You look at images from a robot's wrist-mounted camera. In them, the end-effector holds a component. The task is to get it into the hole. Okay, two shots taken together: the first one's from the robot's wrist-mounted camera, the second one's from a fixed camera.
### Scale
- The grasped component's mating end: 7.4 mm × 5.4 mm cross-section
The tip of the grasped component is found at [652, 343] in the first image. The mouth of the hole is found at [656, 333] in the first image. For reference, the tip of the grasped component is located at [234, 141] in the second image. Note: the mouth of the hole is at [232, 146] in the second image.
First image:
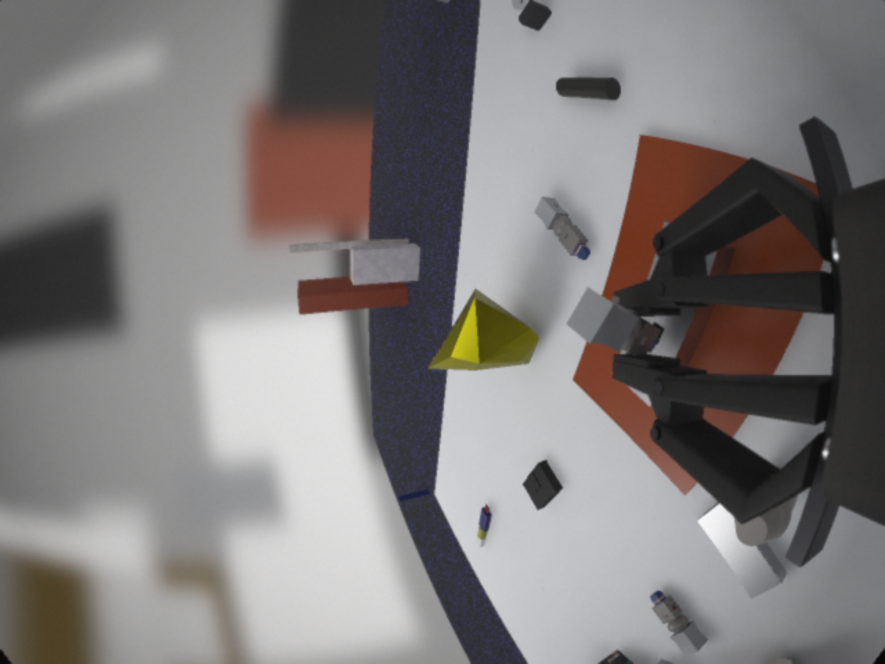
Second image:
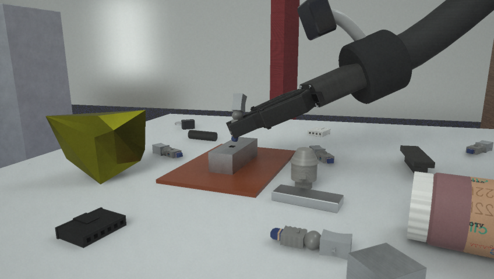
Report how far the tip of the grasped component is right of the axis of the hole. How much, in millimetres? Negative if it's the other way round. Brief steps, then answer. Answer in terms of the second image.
Tip at [234, 141], hole at [232, 146]
Gap along the axis ≈ 6.7 mm
Pushed straight in, it lands at [234, 147]
Its miss has a component of 2.3 px right
Scale that way ≈ 0.87 px/mm
Offset = 2.3 / 0.87 = 2.6 mm
So: +2.6

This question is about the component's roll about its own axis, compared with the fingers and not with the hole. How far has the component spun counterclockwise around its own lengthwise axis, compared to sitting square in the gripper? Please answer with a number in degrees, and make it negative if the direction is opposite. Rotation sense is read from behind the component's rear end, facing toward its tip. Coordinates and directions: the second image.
-31

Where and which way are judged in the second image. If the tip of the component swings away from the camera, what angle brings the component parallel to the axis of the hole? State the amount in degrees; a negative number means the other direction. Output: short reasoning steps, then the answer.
If it were straight, the component would be seen about 76° from end-on
It's seen about 95° from end-on
Its rear end leans 95 - 76 = 19° away from the camera, so its tip points towards the camera
So: +19

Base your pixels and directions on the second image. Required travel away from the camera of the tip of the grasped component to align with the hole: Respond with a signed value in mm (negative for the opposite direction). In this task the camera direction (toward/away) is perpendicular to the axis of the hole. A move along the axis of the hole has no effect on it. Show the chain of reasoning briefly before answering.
The second image: tip at [234, 141], hole at [232, 146]
The first image: tip at [652, 343], hole at [656, 333]
Let g be the gap along the axis, d the offset away from the second image's camera, and s the offset to the right in the second image
s ≈ 2.7 mm
In the second image it looks 5.6 mm out along the axis: 0.97 g + 0.25 d = 5.6
In the first image it looks 4.1 mm across the axis (down is positive): -0.95 d + 0.3 s = 4.1
Solving: g = 6.7 mm, d = -3.5 mm
So: +3.5

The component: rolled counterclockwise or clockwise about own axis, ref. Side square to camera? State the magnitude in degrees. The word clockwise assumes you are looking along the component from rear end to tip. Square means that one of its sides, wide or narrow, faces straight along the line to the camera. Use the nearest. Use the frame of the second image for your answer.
Hard to tell from this view: somewhere between 86° clockwise and 13° clockwise. A closer look or another angle would help.
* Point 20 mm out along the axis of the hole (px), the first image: [631, 338]
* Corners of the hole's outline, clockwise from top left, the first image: [654, 321], [664, 328], [657, 344], [647, 337]
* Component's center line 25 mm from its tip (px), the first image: [629, 332]
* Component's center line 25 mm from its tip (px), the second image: [237, 120]
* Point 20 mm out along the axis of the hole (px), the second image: [231, 129]
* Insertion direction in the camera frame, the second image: [0.01, 0.97, 0.23]
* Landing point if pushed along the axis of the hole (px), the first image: [660, 341]
